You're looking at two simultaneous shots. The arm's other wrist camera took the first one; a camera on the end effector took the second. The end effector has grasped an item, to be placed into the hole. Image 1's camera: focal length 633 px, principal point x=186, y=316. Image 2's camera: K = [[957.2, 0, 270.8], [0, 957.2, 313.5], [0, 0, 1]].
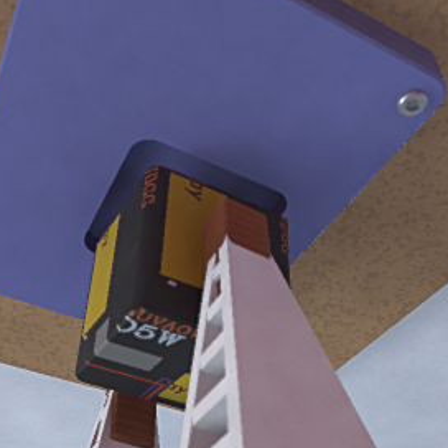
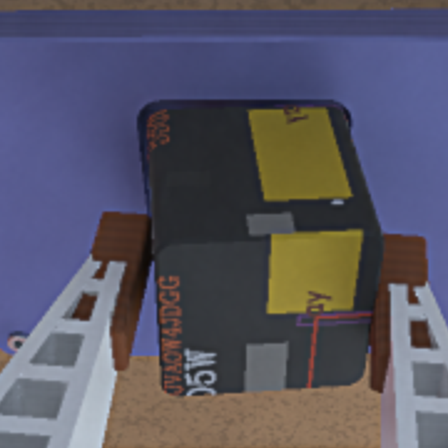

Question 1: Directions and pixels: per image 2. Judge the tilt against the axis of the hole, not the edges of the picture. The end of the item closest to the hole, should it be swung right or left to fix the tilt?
It should be swung right.

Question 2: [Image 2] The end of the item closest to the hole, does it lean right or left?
It leans left.

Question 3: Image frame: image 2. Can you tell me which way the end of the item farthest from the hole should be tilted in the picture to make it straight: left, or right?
Left

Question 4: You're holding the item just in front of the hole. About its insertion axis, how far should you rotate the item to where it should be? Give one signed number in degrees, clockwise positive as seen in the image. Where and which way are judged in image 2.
-2°

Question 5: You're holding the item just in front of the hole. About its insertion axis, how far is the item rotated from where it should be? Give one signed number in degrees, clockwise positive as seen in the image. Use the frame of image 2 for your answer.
+2°

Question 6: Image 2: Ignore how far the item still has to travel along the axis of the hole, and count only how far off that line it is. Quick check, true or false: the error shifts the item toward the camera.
True
